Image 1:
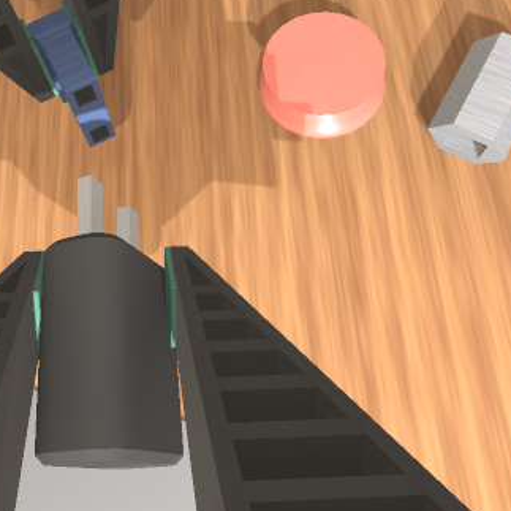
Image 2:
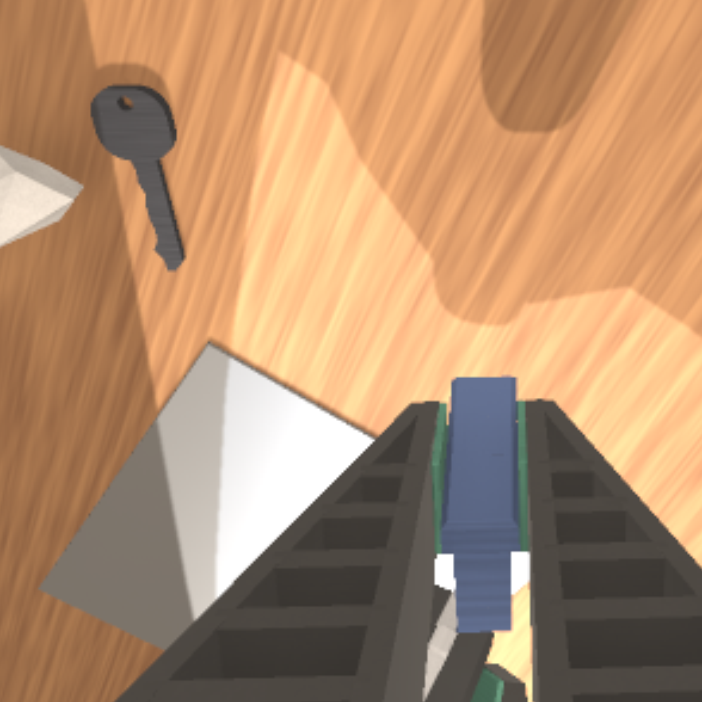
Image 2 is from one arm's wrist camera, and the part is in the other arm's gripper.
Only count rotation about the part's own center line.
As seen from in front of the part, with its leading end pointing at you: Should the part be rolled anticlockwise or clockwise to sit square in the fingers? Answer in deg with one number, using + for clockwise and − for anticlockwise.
-26

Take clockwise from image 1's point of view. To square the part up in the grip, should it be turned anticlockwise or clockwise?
Clockwise
